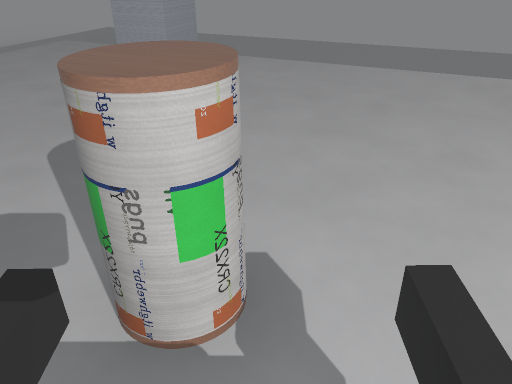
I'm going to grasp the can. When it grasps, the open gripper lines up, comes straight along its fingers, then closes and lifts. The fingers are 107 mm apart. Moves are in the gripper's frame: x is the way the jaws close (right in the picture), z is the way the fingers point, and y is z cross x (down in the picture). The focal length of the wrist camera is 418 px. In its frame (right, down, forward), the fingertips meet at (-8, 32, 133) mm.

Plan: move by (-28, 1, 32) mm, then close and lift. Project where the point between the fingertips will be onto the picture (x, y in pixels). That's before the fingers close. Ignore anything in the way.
(161, 236)

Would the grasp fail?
Yes.

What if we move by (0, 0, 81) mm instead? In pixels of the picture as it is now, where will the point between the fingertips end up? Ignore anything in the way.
(239, 175)

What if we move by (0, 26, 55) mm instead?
(239, 250)
